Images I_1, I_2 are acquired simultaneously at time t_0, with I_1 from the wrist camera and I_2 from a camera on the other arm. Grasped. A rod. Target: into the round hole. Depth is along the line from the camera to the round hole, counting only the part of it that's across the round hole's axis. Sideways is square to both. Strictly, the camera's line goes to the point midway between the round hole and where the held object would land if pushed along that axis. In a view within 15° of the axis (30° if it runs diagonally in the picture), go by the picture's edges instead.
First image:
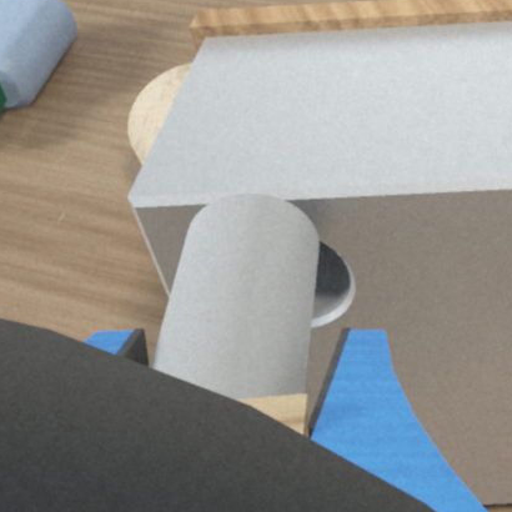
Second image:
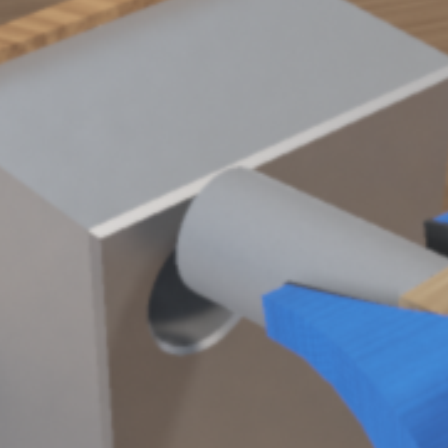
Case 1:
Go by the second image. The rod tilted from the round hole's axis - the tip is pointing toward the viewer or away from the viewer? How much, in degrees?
toward, 2°

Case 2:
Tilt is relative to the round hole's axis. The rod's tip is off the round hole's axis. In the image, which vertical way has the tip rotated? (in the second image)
Down

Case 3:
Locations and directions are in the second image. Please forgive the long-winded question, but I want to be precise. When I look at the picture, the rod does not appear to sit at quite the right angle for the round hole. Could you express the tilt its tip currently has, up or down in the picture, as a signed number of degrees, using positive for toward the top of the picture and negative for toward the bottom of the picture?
-7°

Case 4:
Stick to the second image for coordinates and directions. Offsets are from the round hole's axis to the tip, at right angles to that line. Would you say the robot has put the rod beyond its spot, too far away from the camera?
No

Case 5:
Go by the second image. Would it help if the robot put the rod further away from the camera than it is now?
Yes

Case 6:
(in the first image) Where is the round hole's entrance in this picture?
[283, 281]

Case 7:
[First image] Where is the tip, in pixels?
[253, 244]

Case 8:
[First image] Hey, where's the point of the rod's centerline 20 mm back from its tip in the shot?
[228, 378]

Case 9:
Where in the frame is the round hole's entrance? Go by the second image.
[206, 287]

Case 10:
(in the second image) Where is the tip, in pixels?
[223, 230]

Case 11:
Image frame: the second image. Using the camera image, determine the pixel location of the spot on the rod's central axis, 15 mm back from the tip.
[327, 281]

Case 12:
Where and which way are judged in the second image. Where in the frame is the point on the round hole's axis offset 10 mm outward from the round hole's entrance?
[264, 328]

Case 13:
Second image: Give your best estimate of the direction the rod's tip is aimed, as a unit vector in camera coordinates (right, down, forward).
[-0.74, -0.45, 0.50]

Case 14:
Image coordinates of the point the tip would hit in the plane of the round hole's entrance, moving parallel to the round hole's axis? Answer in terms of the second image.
[202, 216]

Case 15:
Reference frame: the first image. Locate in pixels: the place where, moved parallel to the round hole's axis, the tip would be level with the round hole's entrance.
[260, 222]

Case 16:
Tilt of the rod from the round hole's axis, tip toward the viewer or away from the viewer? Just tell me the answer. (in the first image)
away

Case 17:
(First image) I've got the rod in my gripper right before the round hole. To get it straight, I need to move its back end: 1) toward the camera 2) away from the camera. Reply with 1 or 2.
2
